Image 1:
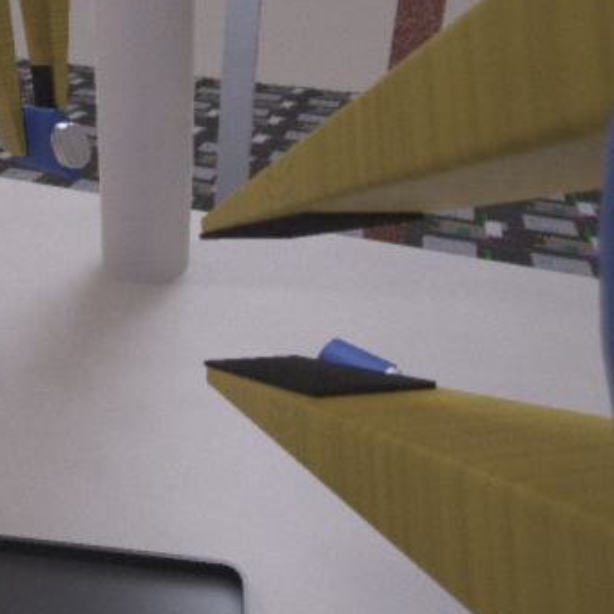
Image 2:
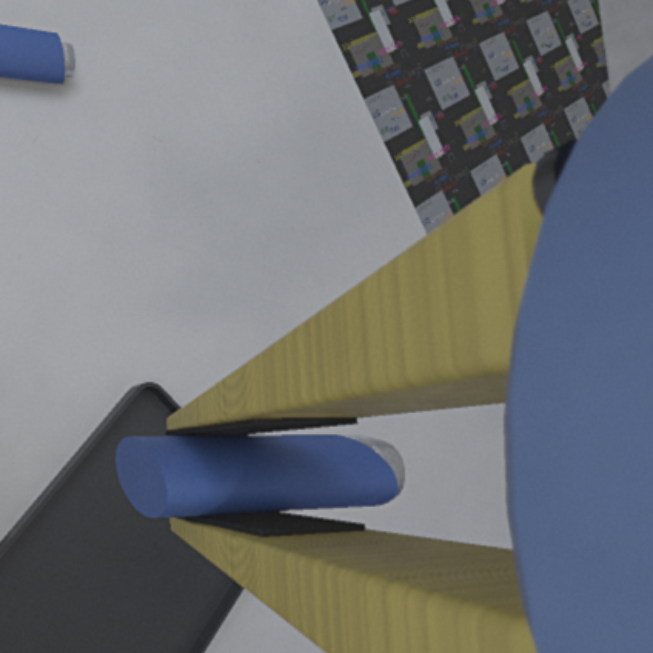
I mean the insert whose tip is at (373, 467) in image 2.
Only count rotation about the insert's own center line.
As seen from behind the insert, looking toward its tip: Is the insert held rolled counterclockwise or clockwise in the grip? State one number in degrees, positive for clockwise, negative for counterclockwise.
13
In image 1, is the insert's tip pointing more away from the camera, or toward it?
toward
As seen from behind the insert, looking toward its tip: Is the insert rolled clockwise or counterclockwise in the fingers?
clockwise
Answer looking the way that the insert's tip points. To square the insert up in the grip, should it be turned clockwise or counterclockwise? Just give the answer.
counterclockwise
